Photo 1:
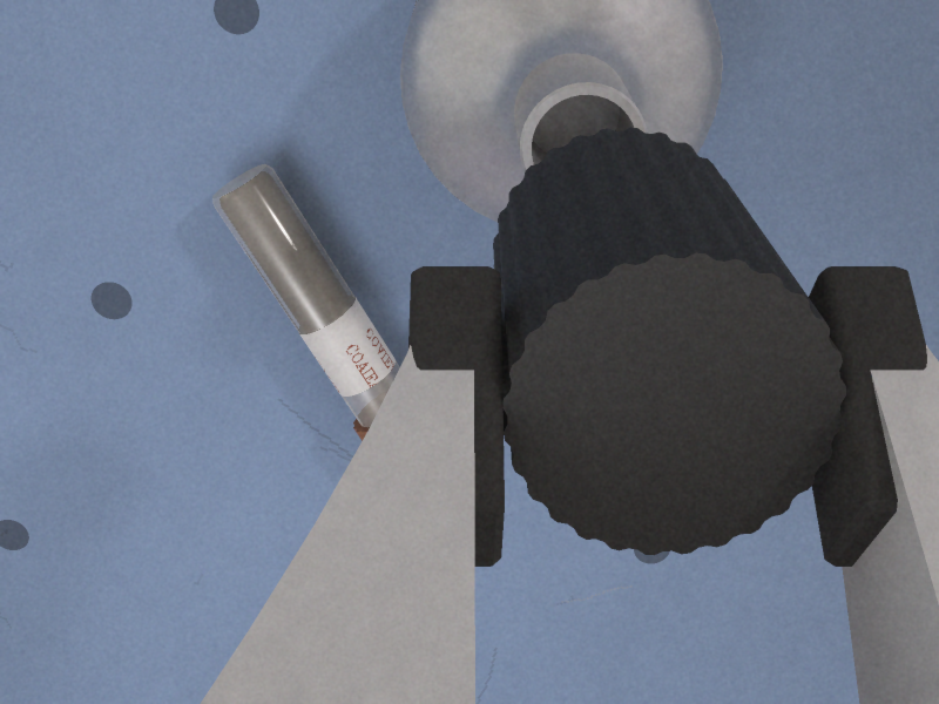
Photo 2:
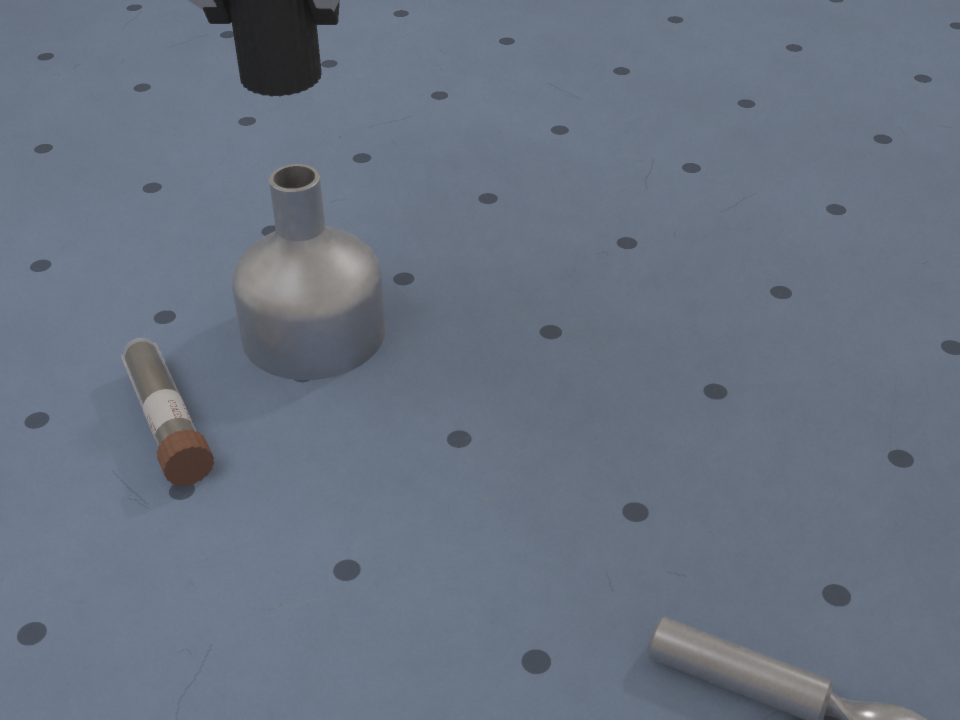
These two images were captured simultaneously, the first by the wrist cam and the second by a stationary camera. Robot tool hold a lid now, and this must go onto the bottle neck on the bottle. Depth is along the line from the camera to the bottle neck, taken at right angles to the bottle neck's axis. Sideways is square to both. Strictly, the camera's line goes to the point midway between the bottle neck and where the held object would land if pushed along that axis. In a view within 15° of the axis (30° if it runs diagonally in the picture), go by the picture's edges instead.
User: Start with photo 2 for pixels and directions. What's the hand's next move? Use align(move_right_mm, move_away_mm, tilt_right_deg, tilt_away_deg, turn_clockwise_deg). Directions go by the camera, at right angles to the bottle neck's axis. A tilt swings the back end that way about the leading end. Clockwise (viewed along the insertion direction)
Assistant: align(0.1, 0.5, 0, 0, 0)
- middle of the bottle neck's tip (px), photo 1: (584, 147)
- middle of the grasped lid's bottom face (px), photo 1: (617, 250)
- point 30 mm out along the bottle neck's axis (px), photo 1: (618, 244)
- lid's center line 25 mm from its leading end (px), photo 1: (665, 390)
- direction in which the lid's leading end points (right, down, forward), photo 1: [0.00, -0.43, 0.90]
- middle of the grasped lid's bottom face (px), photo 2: (281, 76)
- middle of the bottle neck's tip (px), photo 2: (294, 177)
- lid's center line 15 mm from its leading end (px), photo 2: (274, 20)
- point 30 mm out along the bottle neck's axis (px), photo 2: (281, 75)
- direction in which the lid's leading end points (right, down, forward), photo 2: [0.01, 0.75, 0.66]
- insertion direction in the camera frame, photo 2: [0.01, 0.75, 0.66]
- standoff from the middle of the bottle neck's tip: 30 mm
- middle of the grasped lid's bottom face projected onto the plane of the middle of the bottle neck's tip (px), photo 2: (293, 178)
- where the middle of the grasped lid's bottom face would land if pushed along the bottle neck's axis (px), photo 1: (583, 152)
